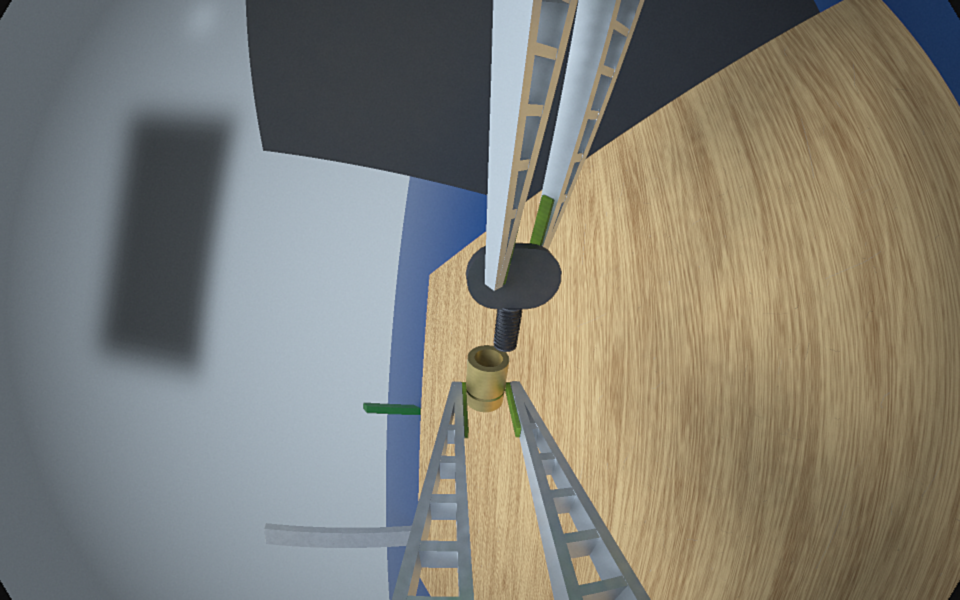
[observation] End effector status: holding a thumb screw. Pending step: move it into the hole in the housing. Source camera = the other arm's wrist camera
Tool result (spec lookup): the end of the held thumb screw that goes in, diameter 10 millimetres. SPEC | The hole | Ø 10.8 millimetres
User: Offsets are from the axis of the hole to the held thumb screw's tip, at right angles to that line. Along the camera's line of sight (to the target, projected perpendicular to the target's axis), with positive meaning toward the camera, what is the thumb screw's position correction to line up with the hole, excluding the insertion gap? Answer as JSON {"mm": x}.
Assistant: {"mm": 9.1}
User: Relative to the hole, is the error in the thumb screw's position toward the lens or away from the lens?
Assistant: Away from the lens
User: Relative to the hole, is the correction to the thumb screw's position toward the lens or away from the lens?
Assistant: Toward the lens
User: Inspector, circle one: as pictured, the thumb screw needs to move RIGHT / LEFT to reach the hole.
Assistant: Left
